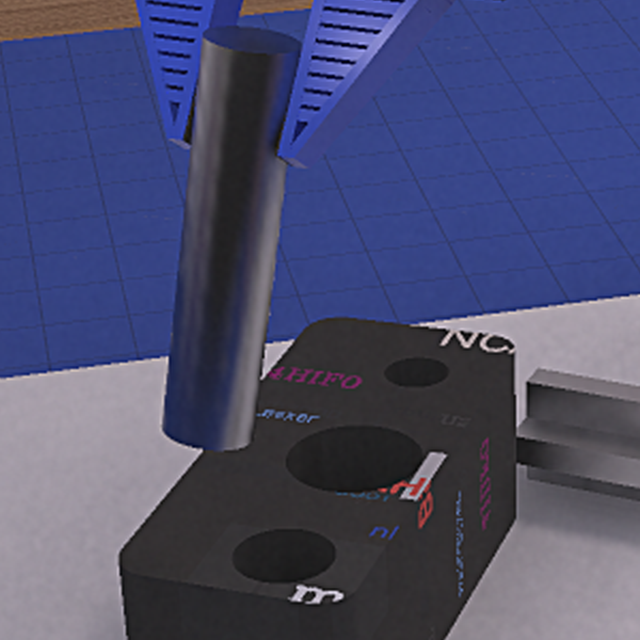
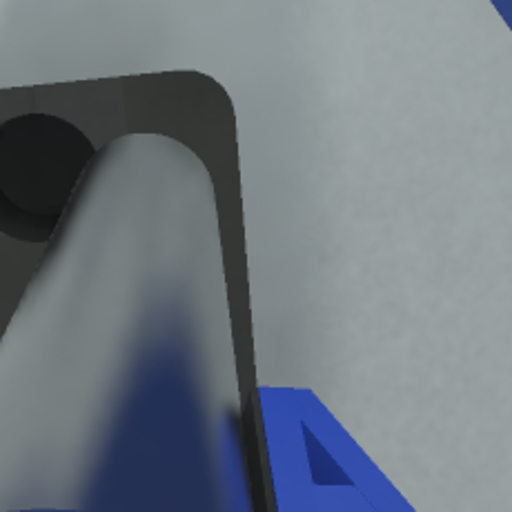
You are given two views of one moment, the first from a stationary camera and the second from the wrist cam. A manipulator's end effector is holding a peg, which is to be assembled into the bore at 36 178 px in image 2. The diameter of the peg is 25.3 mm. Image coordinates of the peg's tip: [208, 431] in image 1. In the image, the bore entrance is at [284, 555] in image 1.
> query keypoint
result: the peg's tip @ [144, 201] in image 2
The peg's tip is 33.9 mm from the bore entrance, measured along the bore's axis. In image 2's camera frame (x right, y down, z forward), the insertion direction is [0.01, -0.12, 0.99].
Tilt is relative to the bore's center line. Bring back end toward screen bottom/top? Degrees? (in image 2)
Toward screen top, 9°
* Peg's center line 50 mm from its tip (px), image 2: [126, 311]
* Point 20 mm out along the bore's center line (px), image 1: [279, 492]
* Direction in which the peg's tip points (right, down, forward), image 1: [-0.12, 0.89, 0.44]
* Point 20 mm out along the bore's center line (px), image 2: [31, 188]
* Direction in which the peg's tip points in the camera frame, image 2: [0.12, -0.28, 0.95]
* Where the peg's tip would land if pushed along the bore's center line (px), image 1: [216, 538]
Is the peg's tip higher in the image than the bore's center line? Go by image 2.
No
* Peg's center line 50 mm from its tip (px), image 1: [227, 256]
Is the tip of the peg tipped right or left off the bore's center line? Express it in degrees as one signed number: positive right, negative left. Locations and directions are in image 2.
6
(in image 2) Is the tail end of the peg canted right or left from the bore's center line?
Left
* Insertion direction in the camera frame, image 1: [0.06, 0.85, 0.52]
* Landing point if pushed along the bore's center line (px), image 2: [133, 182]
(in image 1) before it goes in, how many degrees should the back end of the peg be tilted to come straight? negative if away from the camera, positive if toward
+5°
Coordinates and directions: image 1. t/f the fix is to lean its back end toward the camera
true
